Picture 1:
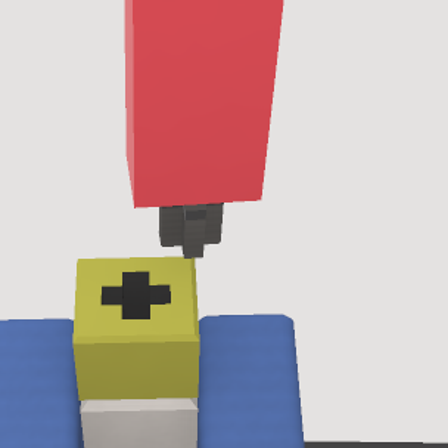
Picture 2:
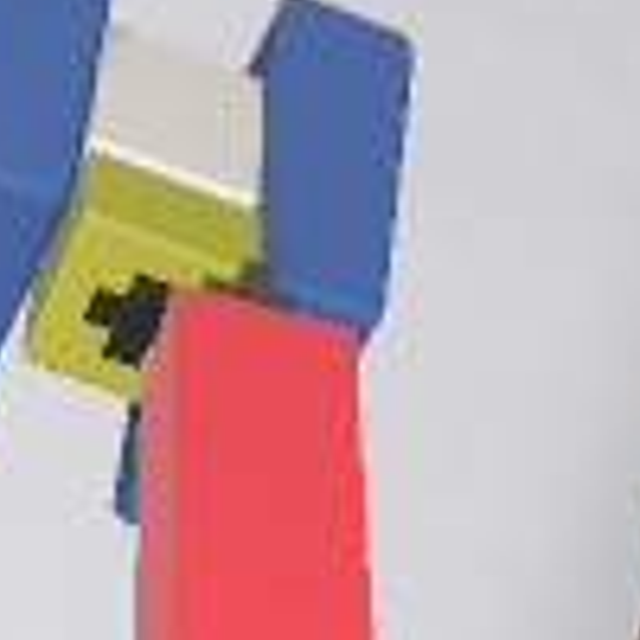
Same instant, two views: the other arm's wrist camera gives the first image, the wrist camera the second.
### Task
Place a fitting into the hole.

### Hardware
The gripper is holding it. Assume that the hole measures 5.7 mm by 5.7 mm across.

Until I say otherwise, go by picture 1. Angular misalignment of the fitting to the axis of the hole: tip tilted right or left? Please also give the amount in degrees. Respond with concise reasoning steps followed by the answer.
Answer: Tip at (189, 239)
10 mm back along its center line: (194, 134)
If it were straight, that would be at (190, 134)
The difference has a component of 3.5 px right
At about 13.29 px/mm, that's 3.5 / 13.29 = 0.3 mm
Its tail end leans asin(0.3 / 10) = 2° that way, so its tip points left
Answer: left, 2°
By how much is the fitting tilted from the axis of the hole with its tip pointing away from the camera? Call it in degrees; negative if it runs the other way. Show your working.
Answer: If it were straight, the fitting would be seen about 50° from end-on
It's seen about 51° from end-on
Its tail end leans 51 - 50 = 1° away from the camera, so its tip points towards the camera
Answer: -1
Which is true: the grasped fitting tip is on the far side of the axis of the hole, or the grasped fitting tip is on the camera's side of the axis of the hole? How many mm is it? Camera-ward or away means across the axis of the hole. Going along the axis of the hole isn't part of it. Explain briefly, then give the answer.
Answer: Picture 1: tip at (189, 239), hole at (135, 295)
Picture 2: tip at (245, 298), hole at (138, 321)
Let g be the gap along the axis, d the offset away from picture 1's camera, and s the offset to the right in picture 1
s ≈ 4.5 mm
In picture 1 it looks 4.4 mm out along the axis: 0.74 g + 0.68 d - 0.02 s = 4.4
In picture 2 it looks -1.7 mm out along the axis: 0.51 g - 0.82 d + 0.26 s = -1.7
Solving: g = 1.8 mm, d = 4.6 mm
Answer: far side, 4.6 mm
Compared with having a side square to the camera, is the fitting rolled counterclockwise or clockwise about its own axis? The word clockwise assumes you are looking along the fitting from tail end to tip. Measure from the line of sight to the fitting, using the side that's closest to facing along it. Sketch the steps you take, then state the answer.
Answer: Across its tip, its midline runs from (159, 241) to (219, 237)
Square to the camera, that would run from (159, 238) to (219, 240)
So it's rolled about 9° counterclockwise
Answer: counterclockwise
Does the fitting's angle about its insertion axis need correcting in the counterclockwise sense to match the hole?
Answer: No.
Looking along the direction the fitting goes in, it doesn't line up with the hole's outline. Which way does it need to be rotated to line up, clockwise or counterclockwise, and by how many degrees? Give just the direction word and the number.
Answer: clockwise 5
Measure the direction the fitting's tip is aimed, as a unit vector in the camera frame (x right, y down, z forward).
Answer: [-0.01, 0.62, 0.79]
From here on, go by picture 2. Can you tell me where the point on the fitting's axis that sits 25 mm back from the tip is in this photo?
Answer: (250, 570)
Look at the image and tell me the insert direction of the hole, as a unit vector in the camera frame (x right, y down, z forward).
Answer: [0.00, -0.69, 0.73]
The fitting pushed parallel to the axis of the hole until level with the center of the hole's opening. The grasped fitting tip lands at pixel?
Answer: (246, 281)
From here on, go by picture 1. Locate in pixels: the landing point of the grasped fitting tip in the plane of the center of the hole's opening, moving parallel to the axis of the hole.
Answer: (189, 256)
